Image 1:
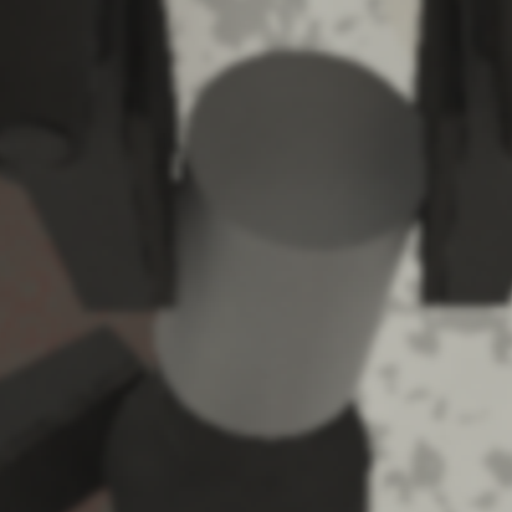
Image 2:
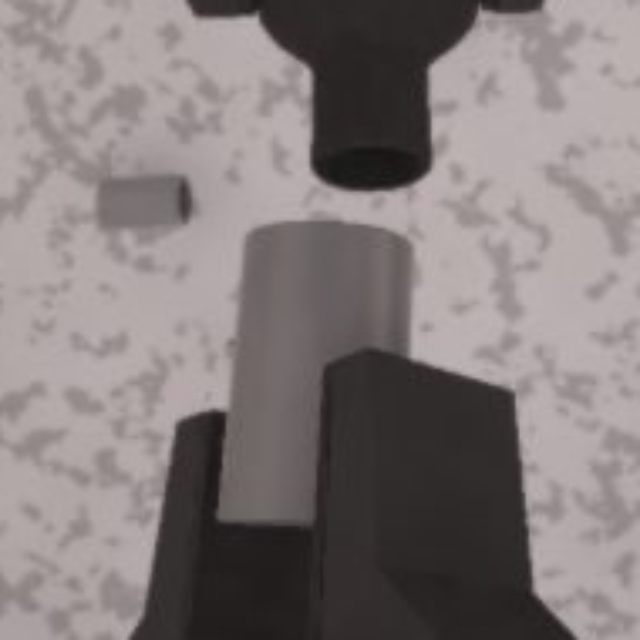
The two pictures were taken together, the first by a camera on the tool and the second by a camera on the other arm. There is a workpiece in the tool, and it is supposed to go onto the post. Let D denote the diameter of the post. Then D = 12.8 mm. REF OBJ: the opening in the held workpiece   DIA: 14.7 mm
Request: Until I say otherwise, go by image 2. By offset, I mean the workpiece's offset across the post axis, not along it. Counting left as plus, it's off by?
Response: 4.4 mm
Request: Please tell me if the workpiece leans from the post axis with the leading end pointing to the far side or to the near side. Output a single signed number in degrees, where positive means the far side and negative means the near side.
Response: -8
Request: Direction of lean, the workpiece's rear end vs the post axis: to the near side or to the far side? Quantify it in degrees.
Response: 8 degrees to the far side
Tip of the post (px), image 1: (230, 356)
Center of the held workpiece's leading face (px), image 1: (262, 344)
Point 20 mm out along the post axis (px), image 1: (220, 230)
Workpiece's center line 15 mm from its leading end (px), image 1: (287, 242)
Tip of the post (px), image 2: (371, 168)
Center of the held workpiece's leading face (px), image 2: (329, 241)
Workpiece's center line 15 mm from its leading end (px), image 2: (319, 393)
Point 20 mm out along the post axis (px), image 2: (375, 356)
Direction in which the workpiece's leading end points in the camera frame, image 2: [0.04, -0.93, 0.38]
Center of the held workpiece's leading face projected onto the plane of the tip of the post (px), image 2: (329, 169)
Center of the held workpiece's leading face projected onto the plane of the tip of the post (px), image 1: (265, 390)
